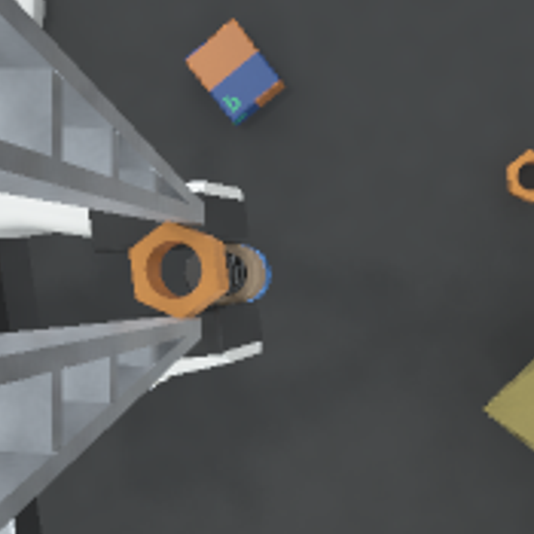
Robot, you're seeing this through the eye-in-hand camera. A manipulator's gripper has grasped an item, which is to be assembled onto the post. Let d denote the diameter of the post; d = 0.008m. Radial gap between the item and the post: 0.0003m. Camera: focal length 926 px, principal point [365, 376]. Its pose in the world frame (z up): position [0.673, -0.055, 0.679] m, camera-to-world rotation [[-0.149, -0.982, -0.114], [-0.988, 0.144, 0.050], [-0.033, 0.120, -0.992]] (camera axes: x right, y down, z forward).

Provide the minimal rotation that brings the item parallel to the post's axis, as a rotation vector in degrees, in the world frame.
[7, -1, 0]
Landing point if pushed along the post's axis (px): [189, 270]
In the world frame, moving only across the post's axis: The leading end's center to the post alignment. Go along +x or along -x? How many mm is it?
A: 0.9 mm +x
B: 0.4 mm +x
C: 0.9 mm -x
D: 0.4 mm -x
C
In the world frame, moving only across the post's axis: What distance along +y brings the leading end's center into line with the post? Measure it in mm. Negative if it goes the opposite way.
-2.9
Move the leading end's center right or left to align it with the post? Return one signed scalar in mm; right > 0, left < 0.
3.0
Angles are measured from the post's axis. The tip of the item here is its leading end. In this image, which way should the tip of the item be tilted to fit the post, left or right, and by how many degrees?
Left, 7 degrees
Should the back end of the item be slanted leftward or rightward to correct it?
It should be slanted rightward.
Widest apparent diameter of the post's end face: 49 px
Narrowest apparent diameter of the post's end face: 48 px
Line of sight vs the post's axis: 8°
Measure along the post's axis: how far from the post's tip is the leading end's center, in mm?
Can't tell exactly when looking along the axis: probably 0 to 11 mm. A side view would settle it.
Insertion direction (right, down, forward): [-0.02, -0.11, 0.99]
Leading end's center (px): [186, 270]
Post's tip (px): [208, 273]
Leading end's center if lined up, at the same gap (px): [206, 273]
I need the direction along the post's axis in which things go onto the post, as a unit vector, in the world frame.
[0.00, 0.06, -1.00]
